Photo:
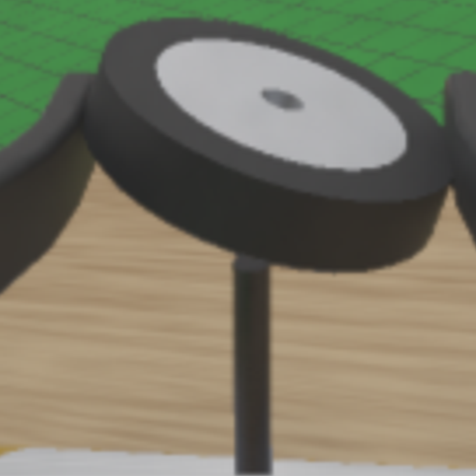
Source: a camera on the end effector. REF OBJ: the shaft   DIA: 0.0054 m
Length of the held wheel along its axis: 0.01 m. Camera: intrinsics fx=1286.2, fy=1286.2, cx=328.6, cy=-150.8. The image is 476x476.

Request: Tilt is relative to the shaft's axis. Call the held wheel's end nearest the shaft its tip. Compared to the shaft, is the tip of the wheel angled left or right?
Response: Left.
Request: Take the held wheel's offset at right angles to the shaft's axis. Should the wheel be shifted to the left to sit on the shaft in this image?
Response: Yes
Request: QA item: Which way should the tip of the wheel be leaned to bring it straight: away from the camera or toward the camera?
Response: The tip should be leaned 2° toward the camera.
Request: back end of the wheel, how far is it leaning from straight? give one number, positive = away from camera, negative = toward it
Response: -2°
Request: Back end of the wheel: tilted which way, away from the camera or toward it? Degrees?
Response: Toward the camera, 2°
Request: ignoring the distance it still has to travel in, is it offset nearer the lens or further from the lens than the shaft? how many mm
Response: nearer the lens, 2.3 mm
